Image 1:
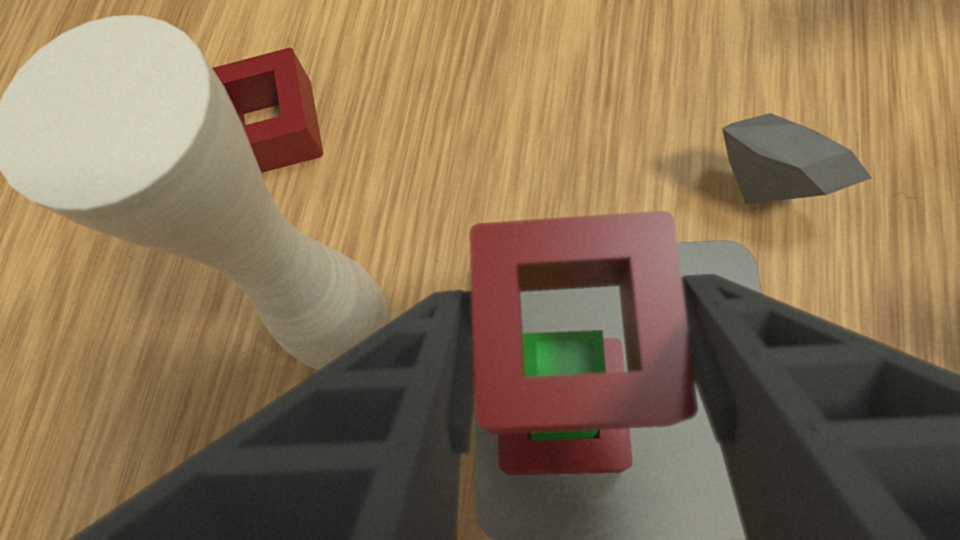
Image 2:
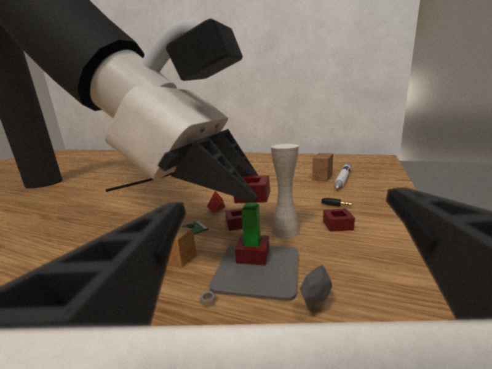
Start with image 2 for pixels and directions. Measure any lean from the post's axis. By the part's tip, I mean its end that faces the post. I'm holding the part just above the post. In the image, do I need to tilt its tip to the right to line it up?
No
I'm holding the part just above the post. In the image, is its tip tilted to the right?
Yes
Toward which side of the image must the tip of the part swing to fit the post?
Left
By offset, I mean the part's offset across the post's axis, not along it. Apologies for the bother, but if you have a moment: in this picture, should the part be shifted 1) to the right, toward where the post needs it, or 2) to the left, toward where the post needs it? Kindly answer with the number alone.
2
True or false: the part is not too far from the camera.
True
